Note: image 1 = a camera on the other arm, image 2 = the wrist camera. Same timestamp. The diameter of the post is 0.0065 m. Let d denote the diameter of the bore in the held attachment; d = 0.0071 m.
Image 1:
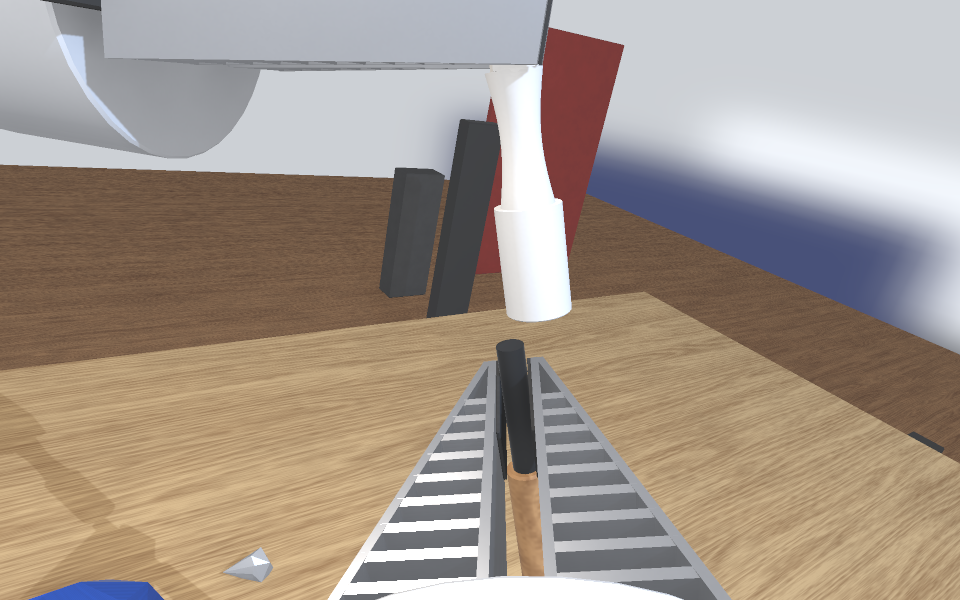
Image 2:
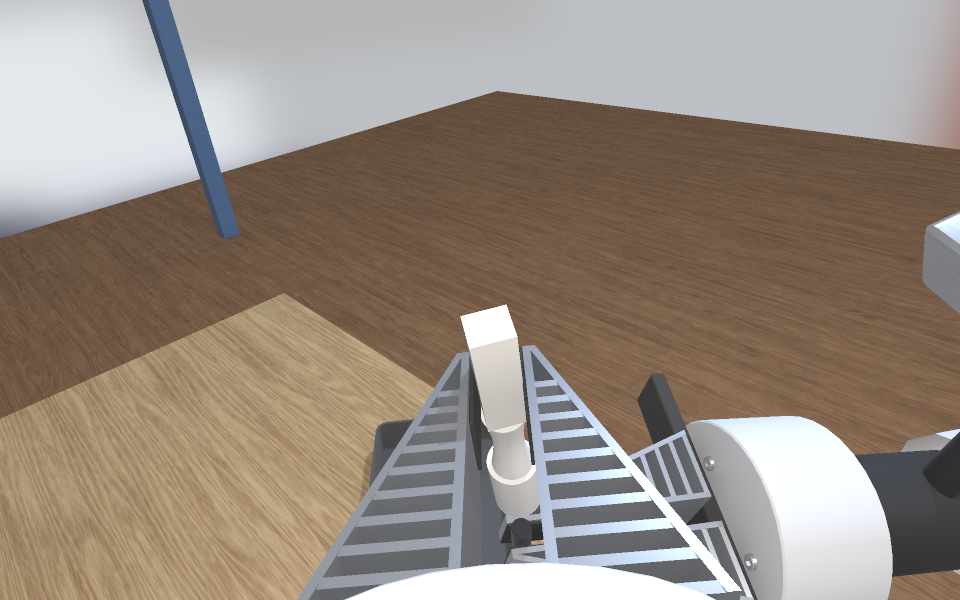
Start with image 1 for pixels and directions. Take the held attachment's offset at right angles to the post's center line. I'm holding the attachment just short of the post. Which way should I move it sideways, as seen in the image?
Left.
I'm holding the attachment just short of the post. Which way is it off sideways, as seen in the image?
Right.
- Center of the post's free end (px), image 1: (509, 345)
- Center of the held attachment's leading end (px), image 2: (518, 494)
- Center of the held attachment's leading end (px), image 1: (539, 311)
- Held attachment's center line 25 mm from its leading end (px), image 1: (527, 200)
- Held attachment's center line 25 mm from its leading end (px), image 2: (511, 458)
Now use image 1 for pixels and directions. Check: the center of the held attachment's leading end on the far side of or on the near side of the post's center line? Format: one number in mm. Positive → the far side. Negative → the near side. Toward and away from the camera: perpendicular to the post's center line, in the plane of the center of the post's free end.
-1
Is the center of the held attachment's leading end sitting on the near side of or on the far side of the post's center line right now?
Near side
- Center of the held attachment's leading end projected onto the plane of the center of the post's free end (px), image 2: (518, 504)
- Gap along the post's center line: 8 mm
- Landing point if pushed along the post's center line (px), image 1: (542, 342)
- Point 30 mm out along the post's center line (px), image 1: (492, 219)
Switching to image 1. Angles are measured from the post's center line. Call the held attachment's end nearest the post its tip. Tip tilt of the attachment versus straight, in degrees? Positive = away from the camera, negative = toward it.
-3°
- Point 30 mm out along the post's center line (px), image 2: (520, 488)
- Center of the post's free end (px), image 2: (521, 528)
